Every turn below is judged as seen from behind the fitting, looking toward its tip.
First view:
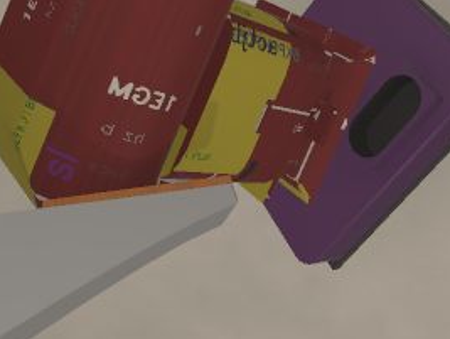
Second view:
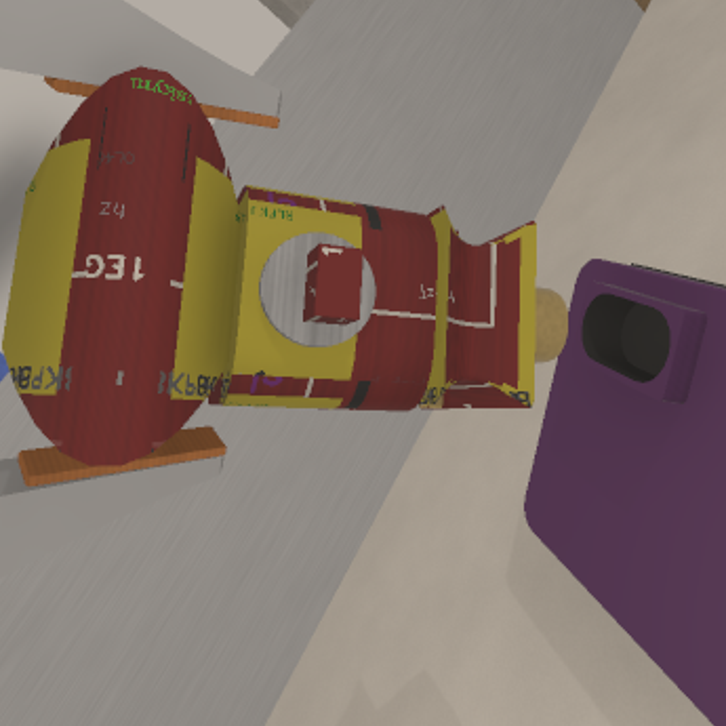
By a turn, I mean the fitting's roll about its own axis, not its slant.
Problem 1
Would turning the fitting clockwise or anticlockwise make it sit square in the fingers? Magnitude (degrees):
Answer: 29° clockwise
